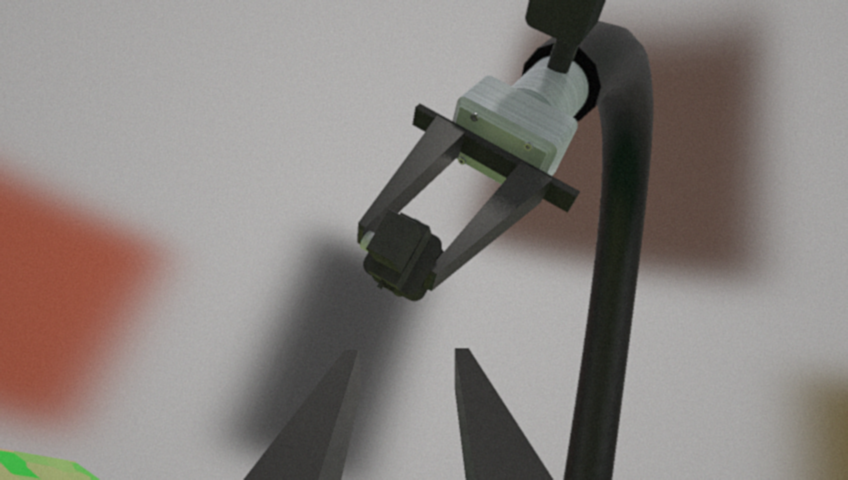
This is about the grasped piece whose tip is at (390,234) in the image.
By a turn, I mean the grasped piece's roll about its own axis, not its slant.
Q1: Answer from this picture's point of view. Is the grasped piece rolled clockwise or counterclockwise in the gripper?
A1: Counterclockwise
